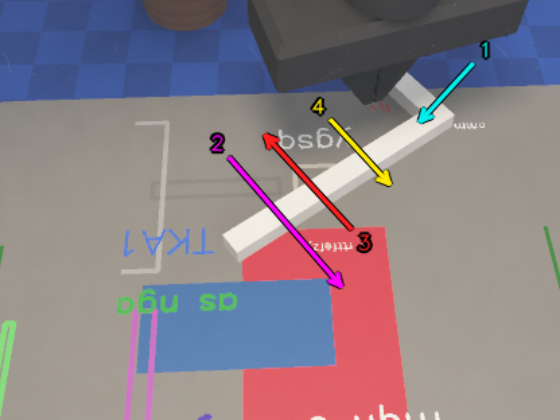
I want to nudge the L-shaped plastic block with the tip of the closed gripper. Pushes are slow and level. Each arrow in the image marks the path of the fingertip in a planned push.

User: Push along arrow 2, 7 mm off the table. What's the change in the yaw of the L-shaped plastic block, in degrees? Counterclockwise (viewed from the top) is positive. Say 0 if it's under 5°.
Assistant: 34
